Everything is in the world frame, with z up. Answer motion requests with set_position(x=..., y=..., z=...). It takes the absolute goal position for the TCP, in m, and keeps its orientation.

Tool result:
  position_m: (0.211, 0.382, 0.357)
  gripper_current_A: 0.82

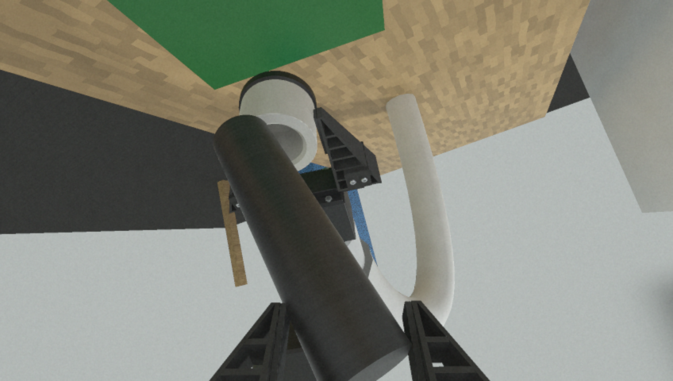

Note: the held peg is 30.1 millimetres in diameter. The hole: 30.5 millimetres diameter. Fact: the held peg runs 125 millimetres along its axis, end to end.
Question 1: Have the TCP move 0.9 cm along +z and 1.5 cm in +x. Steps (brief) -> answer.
Now at (0.211, 0.382, 0.357)
Move by (0.015, 0.000, 0.009)
x: 0.211 + 0.015 = 0.226
y: 0.382 + 0.000 = 0.382
z: 0.357 + 0.009 = 0.366
=> set_position(x=0.226, y=0.382, z=0.366)
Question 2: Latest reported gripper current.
0.82 A
